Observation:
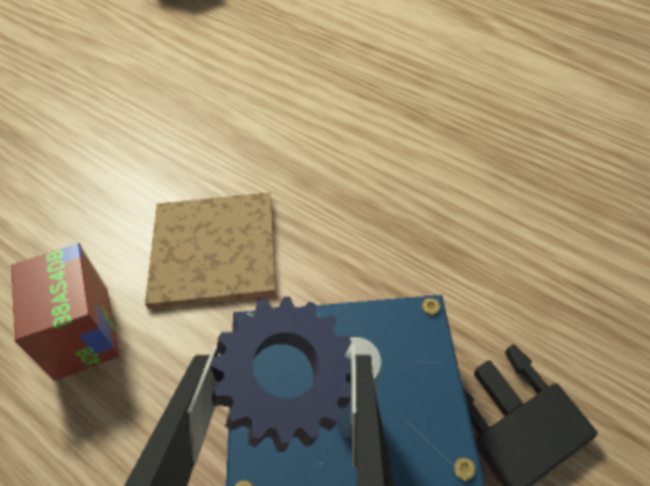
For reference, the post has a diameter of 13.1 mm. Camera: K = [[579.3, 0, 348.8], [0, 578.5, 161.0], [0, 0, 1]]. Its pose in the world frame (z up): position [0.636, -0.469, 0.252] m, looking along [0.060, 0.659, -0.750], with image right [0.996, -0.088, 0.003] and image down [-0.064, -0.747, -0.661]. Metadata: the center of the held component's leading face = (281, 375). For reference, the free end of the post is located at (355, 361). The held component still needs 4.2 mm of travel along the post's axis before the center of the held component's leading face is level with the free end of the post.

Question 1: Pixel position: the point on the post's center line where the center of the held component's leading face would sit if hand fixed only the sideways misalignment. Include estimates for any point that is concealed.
(355, 354)
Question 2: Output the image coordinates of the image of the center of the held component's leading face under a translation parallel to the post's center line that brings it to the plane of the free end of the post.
(283, 381)
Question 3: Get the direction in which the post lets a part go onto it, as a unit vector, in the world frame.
[0.00, 0.00, -1.00]
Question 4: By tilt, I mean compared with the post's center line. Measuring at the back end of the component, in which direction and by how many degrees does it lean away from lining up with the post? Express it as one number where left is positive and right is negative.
-13°
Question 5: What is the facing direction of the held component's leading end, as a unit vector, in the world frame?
[-0.23, 0.04, -0.97]
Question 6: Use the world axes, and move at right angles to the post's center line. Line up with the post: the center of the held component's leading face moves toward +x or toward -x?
+x
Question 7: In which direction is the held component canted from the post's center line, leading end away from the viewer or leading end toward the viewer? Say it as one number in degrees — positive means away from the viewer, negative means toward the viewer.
3
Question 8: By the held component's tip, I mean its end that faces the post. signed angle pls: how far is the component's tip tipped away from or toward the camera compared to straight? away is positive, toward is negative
+3°
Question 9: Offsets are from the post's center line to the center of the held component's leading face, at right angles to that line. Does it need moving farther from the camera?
Yes.
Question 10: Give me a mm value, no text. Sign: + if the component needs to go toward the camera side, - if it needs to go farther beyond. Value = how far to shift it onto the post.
-3.1
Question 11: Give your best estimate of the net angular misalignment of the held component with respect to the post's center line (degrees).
14°
